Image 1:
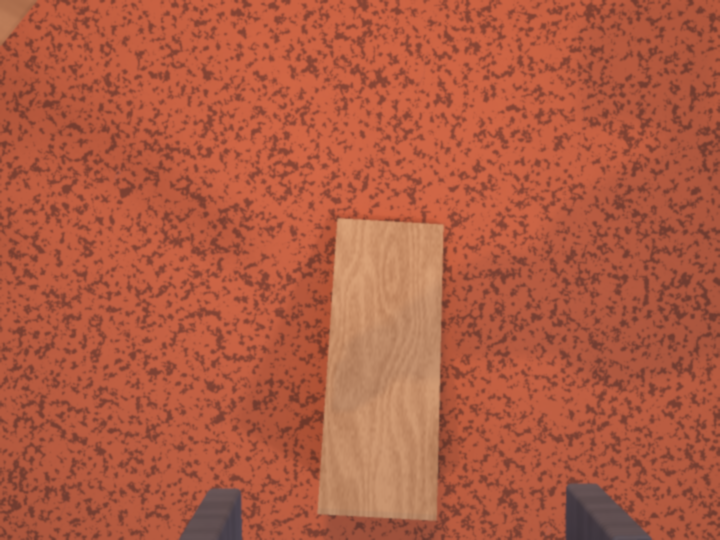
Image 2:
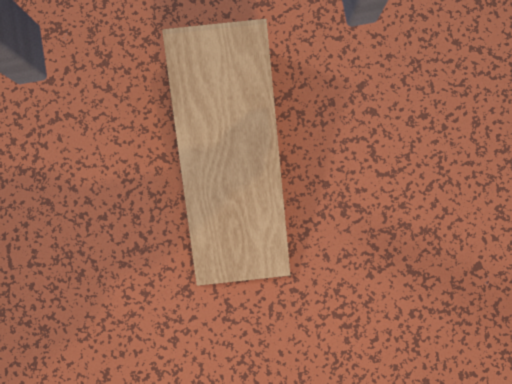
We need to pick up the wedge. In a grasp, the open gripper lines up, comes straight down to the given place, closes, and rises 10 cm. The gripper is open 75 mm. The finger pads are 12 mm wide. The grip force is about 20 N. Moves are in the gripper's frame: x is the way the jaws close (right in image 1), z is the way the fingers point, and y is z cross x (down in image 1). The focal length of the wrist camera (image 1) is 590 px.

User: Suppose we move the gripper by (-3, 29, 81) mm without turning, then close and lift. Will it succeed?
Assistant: Yes

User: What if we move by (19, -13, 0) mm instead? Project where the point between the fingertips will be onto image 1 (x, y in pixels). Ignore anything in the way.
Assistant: (485, 458)
